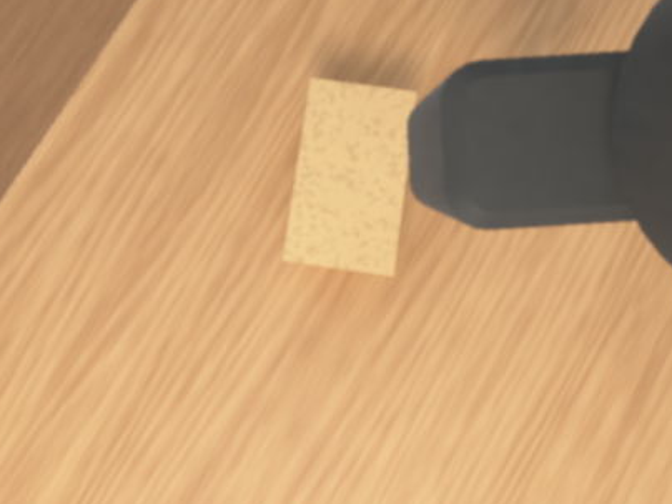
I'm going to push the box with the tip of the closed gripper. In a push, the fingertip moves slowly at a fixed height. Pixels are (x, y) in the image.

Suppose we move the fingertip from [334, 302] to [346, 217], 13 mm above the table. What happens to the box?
It slides along with almost no turn.
